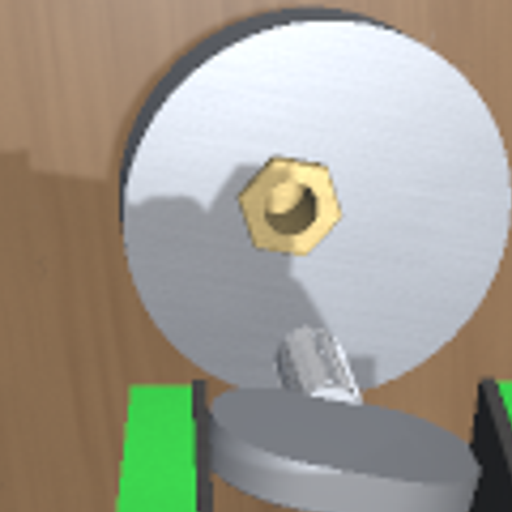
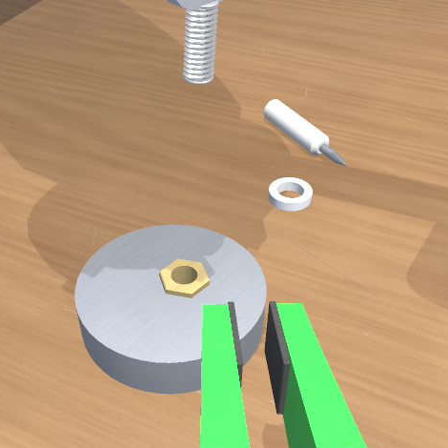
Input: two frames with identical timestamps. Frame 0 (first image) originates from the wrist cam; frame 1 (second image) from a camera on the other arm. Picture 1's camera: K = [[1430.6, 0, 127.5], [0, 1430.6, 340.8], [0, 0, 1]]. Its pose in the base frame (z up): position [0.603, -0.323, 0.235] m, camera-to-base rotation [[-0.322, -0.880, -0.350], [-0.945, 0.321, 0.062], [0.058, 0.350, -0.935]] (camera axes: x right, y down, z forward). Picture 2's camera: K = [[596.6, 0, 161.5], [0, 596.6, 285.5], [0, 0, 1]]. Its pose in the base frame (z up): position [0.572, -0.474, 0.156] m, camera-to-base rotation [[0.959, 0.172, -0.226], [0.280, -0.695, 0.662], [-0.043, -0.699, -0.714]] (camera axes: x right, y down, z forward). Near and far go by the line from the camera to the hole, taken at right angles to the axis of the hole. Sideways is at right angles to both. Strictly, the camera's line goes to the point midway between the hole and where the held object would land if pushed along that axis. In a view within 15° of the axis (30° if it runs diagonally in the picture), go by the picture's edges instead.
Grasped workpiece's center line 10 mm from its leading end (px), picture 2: (200, 39)
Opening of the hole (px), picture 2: (184, 274)
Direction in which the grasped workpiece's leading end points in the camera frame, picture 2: [-0.01, 0.73, 0.68]
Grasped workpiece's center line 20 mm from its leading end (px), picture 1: (329, 424)

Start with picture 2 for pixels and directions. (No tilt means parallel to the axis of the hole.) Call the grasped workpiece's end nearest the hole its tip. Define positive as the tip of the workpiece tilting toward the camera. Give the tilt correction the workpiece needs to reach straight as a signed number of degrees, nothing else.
-2

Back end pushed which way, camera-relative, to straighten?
Toward the camera.
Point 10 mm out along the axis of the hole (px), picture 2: (183, 252)
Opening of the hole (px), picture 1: (291, 208)
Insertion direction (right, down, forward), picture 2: [0.04, 0.70, 0.71]
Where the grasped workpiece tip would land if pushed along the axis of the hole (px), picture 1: (236, 210)
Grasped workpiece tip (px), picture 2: (198, 78)

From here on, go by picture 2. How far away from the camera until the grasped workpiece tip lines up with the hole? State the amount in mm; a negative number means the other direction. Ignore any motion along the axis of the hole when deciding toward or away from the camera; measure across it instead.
-7.3
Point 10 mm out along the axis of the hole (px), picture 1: (302, 226)
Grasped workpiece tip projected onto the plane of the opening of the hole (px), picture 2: (198, 259)
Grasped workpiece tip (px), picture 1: (308, 357)
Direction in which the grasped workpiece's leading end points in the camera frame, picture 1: [0.01, -0.33, 0.94]
